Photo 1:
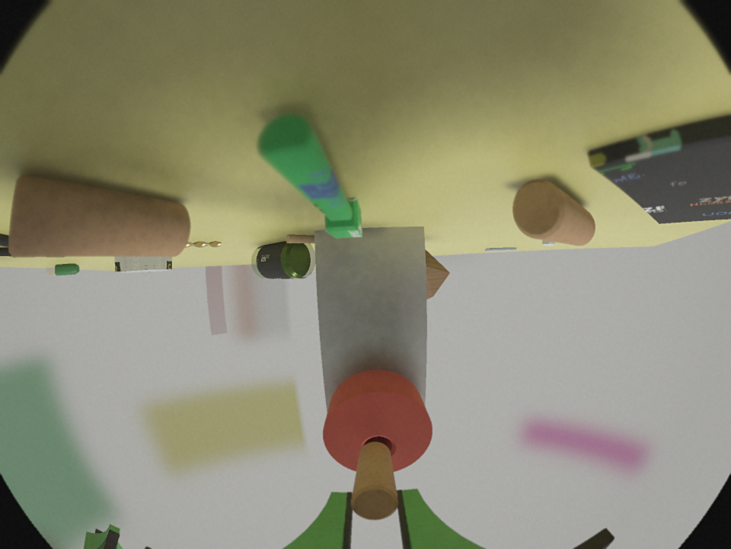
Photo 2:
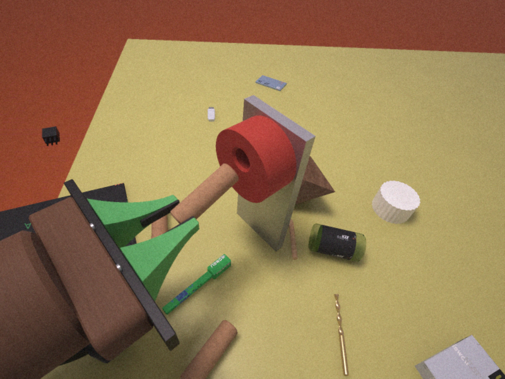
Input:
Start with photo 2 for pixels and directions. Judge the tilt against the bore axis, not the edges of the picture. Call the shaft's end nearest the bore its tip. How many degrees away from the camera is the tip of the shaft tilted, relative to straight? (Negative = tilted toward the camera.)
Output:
-15°

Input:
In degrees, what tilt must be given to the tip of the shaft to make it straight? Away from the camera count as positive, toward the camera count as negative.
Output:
+15°

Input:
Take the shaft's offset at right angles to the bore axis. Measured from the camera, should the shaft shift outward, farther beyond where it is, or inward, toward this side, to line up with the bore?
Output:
Inward

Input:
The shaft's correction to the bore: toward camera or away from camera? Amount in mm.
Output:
Toward camera, 2.1 mm.

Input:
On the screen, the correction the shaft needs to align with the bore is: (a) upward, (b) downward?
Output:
(a) upward

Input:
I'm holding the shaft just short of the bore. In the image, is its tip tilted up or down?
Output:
Up

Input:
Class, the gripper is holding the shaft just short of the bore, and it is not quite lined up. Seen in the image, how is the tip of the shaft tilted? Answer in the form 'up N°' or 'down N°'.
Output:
up 13°

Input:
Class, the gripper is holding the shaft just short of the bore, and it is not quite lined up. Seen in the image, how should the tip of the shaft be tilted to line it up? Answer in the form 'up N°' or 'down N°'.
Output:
down 13°
